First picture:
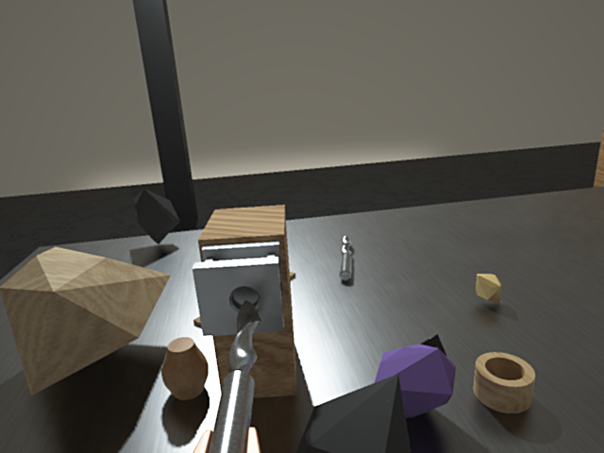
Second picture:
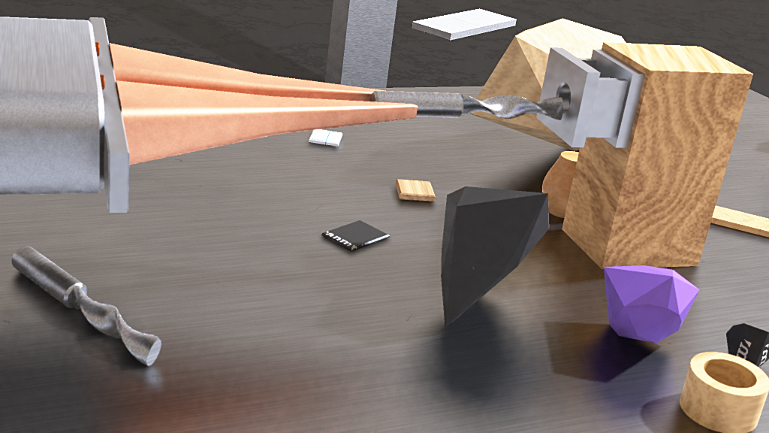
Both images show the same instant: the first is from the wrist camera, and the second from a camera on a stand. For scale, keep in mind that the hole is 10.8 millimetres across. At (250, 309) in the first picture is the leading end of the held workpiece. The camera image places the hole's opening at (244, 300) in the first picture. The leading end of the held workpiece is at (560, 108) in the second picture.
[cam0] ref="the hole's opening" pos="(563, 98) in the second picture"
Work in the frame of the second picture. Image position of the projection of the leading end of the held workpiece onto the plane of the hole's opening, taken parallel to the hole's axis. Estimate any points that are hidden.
(563, 108)
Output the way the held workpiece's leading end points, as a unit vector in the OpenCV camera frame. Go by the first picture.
[-0.02, -0.32, 0.95]
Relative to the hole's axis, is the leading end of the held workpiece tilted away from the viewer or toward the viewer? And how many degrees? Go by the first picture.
0 degrees
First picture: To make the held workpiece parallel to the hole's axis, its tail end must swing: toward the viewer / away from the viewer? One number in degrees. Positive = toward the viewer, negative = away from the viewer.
0
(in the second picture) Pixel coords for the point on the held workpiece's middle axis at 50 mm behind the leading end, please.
(444, 105)
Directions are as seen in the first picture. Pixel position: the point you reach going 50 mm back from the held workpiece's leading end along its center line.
(236, 396)
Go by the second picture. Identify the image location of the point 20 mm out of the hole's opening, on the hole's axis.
(518, 96)
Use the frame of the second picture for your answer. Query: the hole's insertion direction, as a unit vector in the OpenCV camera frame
[0.95, -0.02, 0.31]
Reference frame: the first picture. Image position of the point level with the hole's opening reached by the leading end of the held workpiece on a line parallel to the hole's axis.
(251, 308)
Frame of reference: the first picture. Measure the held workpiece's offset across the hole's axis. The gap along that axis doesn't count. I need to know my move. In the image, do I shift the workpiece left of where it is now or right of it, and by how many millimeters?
Left of it, 3.0 mm
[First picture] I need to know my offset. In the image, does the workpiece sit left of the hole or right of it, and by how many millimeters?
Right of it, 3.0 mm
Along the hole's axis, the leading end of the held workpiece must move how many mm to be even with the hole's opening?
1.4 mm
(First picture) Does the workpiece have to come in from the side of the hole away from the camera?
Yes
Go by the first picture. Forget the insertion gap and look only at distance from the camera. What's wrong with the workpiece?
Too far from the camera.
